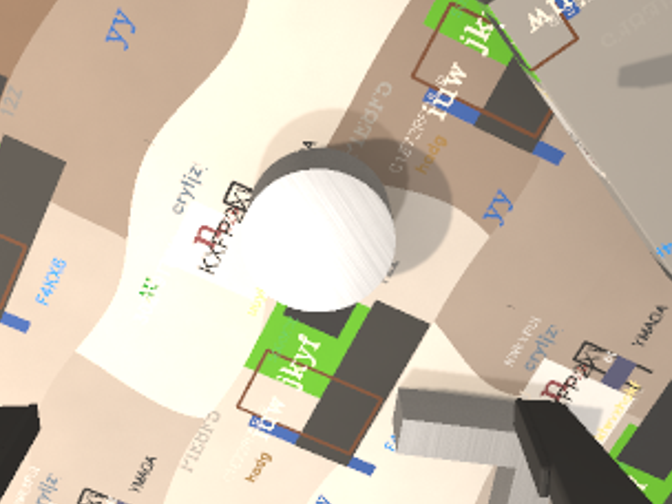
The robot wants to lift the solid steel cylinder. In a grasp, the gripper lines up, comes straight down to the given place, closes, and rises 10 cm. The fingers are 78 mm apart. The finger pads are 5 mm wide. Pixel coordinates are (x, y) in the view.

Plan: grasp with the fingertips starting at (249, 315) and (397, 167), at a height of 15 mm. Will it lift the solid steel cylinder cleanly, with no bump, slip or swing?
Yes
